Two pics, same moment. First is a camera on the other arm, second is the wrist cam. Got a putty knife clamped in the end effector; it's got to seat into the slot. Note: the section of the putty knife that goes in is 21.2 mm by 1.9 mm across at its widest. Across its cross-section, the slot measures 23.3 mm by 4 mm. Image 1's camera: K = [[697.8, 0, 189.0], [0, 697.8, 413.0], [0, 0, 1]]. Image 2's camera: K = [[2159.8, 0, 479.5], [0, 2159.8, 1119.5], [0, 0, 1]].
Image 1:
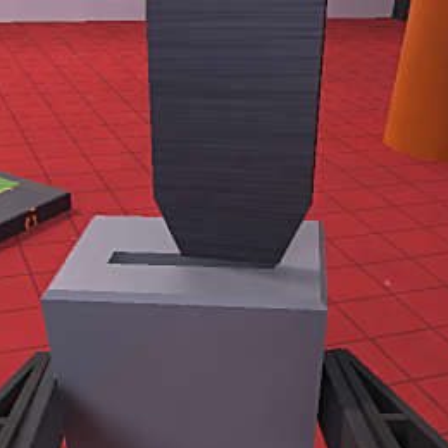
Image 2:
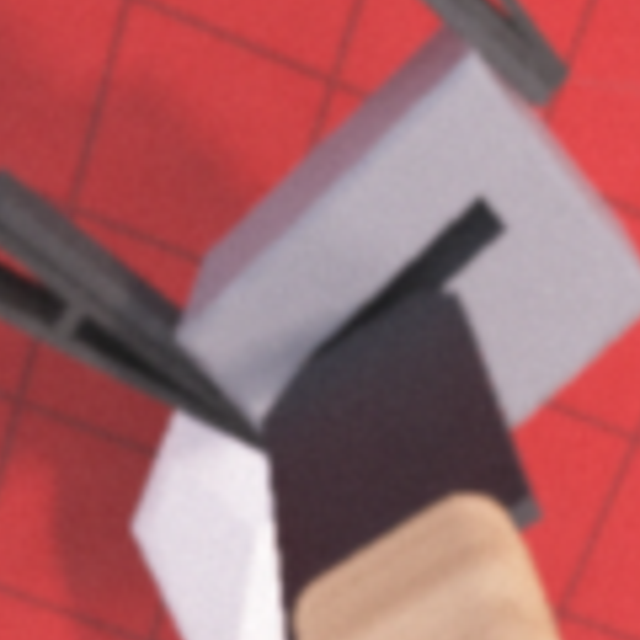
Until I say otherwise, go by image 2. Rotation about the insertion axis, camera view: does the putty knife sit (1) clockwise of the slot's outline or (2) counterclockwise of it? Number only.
1

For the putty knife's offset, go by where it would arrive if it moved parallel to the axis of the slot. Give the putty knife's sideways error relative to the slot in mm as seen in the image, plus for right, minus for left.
-4.2 mm

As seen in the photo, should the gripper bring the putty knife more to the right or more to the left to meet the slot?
It should bring it more to the right.

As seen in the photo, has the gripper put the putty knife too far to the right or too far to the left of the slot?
It has put it too far to the left.

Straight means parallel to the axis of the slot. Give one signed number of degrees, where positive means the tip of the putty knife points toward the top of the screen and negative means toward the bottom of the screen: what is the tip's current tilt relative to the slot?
4

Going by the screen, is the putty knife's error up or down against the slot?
The error is down on the screen.

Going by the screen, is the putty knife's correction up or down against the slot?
The correction is up on the screen.

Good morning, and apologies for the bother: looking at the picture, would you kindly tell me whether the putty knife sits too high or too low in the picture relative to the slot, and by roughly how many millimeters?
Too low, by 3.4 mm

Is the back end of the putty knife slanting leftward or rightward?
It slants rightward.
